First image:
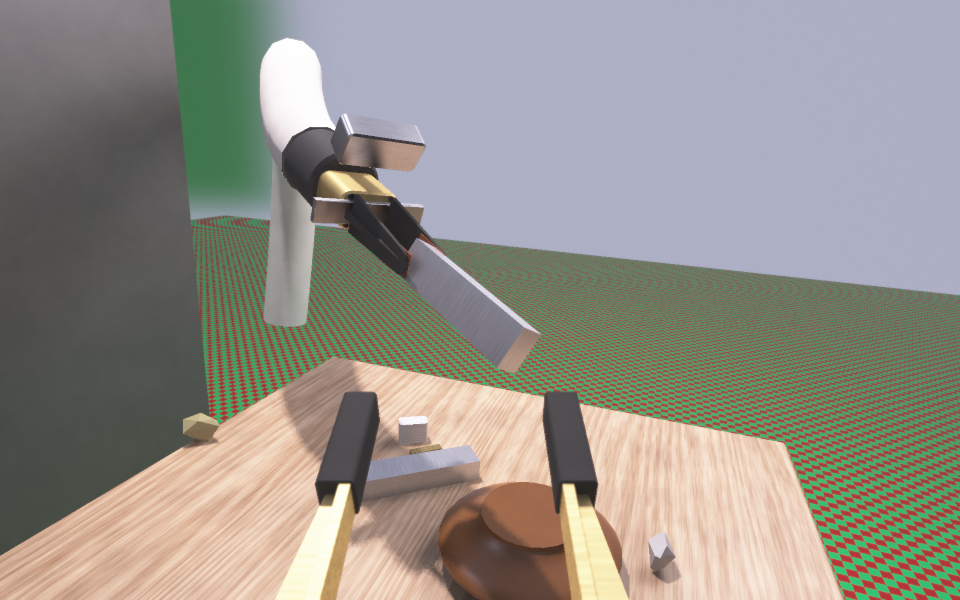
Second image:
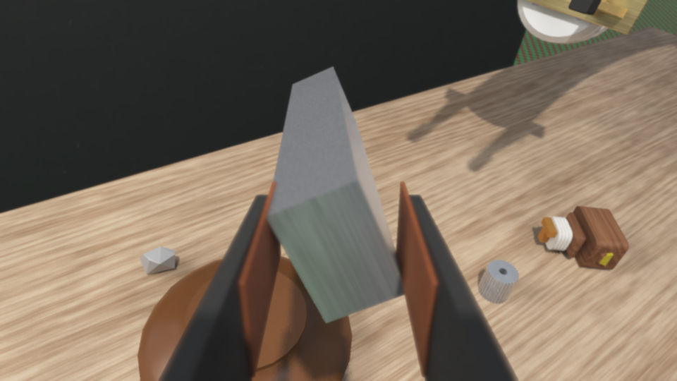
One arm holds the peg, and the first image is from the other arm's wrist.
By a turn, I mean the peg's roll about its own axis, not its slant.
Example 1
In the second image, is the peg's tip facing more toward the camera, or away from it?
Away
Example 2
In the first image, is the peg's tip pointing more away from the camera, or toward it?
Toward
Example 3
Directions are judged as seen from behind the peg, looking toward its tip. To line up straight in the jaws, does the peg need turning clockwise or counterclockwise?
Clockwise
